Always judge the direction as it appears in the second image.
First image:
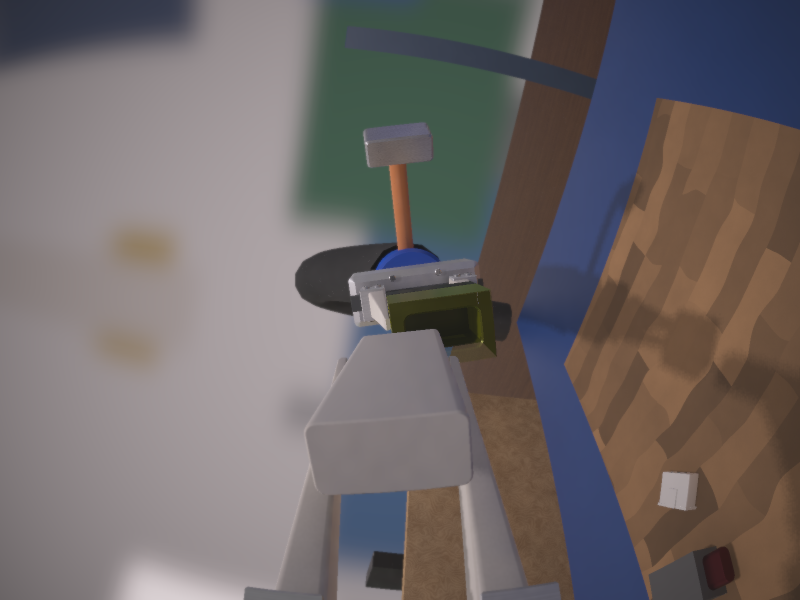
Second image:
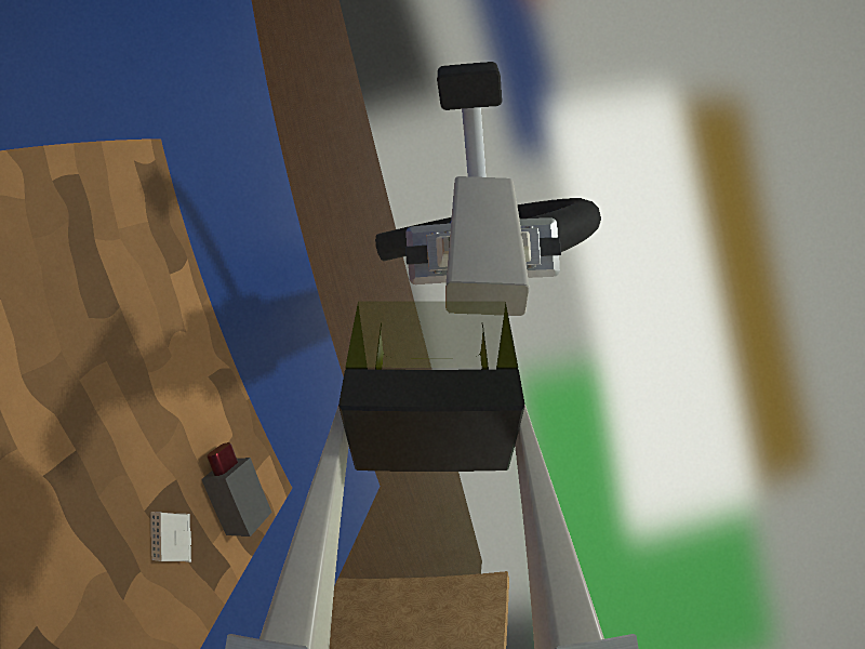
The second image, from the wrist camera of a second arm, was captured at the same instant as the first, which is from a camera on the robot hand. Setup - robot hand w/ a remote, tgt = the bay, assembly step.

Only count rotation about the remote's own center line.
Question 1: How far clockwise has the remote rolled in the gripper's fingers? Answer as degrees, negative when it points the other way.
6

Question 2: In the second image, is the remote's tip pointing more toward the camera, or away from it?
Toward
